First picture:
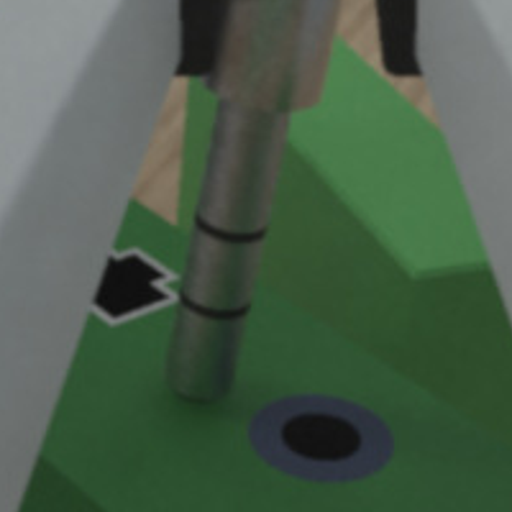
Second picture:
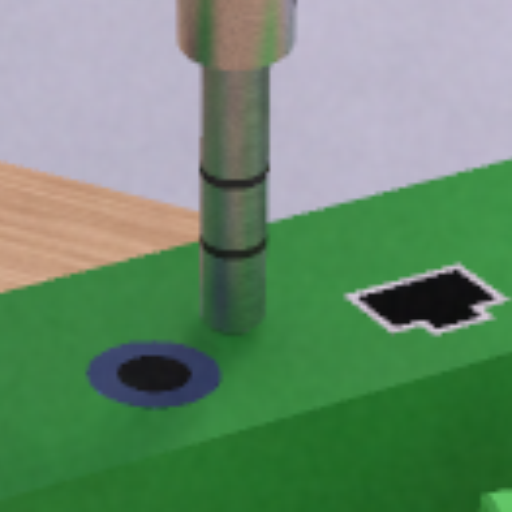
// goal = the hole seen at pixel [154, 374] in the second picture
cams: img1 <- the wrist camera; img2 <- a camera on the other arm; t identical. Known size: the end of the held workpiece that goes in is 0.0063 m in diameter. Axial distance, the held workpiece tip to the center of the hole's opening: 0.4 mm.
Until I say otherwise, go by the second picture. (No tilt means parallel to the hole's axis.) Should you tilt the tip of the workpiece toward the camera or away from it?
toward

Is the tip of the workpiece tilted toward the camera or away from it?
away

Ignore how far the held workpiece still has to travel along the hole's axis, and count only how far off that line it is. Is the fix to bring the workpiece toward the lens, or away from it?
Toward the lens, 10.0 mm.

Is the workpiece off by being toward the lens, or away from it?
Away from the lens, 10.0 mm.

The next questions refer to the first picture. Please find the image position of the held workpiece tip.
[196, 387]

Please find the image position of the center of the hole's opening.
[321, 437]

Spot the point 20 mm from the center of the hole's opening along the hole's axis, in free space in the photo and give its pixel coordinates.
[344, 229]

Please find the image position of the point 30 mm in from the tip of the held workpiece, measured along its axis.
[260, 82]

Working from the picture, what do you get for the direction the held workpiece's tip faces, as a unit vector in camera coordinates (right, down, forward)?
[-0.20, 0.94, 0.29]

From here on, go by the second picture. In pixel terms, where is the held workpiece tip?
[232, 321]

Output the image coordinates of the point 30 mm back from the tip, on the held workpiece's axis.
[236, 39]

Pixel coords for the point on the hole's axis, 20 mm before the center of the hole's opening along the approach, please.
[158, 177]

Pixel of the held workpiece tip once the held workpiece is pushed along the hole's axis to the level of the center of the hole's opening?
[232, 325]

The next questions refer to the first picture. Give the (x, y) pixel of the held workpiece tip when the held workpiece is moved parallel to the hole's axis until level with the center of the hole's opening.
[195, 391]

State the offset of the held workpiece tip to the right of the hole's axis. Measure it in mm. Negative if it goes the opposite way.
-11.3

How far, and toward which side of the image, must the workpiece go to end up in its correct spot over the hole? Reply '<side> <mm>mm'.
right 11.3mm
